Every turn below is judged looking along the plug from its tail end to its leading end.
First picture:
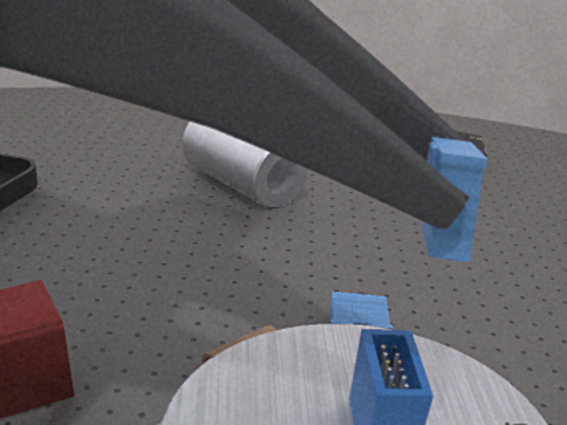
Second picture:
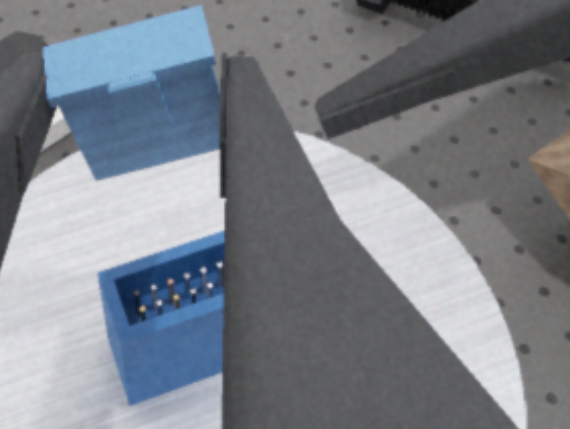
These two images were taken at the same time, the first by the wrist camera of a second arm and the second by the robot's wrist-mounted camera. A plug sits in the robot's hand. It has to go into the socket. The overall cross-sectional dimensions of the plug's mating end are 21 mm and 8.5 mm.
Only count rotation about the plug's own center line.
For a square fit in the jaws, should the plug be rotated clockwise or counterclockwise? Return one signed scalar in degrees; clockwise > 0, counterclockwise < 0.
12.3
